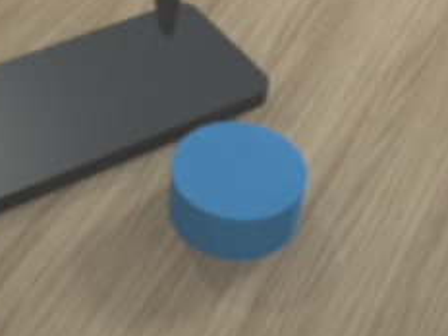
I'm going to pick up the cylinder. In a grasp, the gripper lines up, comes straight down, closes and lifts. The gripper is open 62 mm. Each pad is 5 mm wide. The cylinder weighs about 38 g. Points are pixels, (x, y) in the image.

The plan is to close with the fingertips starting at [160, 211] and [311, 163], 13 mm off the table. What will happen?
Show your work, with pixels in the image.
Way in: clear.
The fingers overlap it by 9 mm from their tips.
Width at the pads: 48 mm
Once gripped, the pads press on it head-on.
Weight: about 38 g
Center of mass: [235, 189], 2 mm horizontally from the middle of where it's gripped
The pads can hold that.
Answer: It's held firmly, and lifts cleanly.
